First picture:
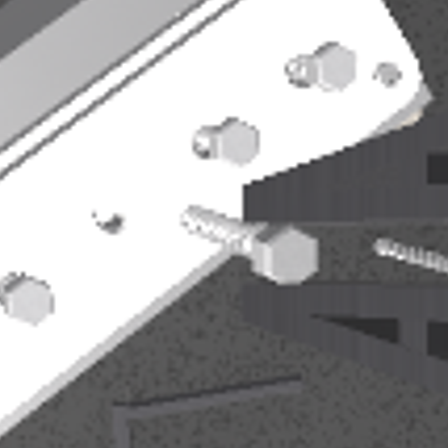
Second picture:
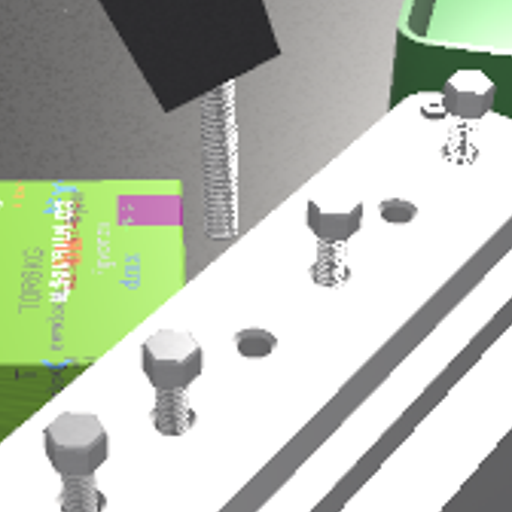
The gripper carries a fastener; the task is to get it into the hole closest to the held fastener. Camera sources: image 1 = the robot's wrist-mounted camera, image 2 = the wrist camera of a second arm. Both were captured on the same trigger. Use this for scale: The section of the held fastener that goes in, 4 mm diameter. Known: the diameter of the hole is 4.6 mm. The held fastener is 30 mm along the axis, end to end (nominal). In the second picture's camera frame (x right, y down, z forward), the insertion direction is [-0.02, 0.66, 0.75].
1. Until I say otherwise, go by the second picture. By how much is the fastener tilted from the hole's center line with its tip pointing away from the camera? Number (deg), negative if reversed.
-1
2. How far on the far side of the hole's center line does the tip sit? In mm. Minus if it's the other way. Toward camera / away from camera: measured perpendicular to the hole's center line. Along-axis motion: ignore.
-3.0
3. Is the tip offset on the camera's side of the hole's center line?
yes
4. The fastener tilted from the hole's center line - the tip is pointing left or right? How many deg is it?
2° right
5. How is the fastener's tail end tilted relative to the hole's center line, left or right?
left
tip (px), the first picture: (193, 218)
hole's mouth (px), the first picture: (113, 213)
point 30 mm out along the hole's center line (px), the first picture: (181, 238)
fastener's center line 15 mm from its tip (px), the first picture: (239, 236)
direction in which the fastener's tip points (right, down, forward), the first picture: [-0.30, -0.17, 0.94]
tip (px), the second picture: (220, 232)
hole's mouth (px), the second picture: (254, 343)
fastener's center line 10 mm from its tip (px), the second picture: (219, 157)
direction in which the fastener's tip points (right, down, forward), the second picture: [0.02, 0.68, 0.73]
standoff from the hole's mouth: 19.1 mm
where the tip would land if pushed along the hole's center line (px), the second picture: (218, 356)
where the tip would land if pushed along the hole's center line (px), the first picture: (148, 204)
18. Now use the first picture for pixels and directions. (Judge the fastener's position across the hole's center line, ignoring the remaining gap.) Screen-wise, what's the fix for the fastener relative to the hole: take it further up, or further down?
Take it further down on the screen.
